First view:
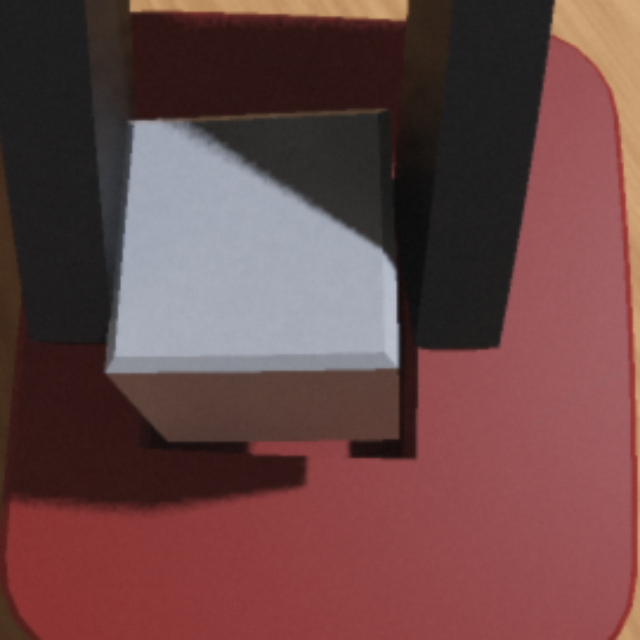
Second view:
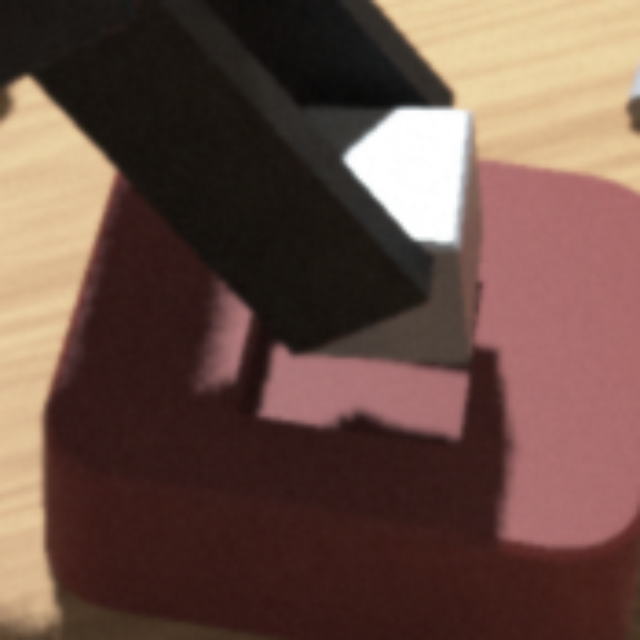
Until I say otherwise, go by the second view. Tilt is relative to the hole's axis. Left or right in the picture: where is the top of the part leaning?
Left
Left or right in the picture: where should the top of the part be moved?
Right
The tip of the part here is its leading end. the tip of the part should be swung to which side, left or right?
left
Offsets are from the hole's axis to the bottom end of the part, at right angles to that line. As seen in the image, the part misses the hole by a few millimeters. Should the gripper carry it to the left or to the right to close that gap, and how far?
To the left, 3 mm
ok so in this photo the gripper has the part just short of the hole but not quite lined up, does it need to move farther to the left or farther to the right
farther to the left
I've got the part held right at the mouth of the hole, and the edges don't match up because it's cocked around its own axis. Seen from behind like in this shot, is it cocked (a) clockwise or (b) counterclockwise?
b
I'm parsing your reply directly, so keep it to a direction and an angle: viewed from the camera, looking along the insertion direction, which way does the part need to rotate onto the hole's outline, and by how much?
clockwise 1.6°
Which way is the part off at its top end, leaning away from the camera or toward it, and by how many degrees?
Toward the camera, 7.3°
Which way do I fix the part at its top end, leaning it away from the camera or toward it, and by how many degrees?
Away from the camera, 7.3°
